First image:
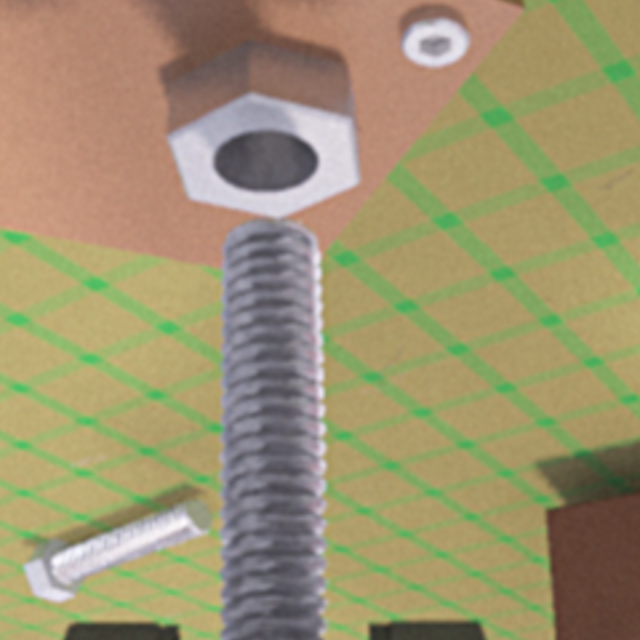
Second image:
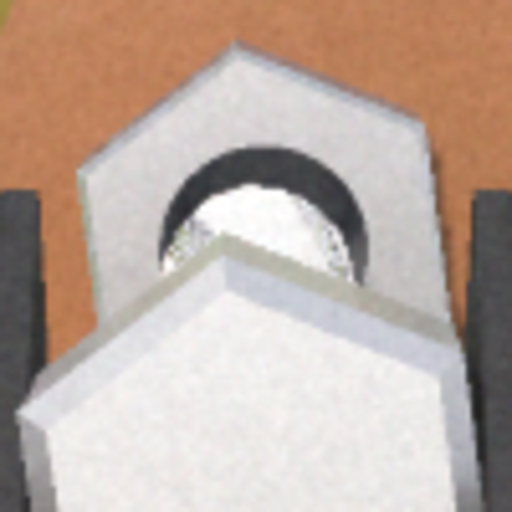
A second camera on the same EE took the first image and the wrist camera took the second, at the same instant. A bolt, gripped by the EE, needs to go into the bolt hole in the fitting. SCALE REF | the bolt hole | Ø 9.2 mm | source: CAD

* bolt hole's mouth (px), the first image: [266, 162]
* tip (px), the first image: [270, 241]
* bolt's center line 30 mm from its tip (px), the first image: [273, 588]
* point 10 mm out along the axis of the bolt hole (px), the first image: [266, 259]
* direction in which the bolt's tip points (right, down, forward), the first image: [0.00, -0.95, 0.33]
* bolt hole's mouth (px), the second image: [264, 249]
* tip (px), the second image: [257, 278]
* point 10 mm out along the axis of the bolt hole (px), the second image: [264, 277]
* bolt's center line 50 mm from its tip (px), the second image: [257, 489]
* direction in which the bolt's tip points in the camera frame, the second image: [0.00, -0.14, 0.99]
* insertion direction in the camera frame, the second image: [0.00, -0.14, 0.99]
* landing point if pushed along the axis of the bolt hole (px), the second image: [257, 255]
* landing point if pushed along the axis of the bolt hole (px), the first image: [269, 160]
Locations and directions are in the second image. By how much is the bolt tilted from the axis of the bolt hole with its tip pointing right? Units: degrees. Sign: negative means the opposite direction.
0
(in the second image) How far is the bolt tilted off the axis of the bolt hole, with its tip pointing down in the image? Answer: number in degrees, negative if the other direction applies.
0
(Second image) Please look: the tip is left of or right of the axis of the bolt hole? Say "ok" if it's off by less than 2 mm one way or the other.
ok
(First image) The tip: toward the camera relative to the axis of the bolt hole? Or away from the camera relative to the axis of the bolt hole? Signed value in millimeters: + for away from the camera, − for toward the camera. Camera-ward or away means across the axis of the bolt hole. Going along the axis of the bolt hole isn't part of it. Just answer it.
-0.3
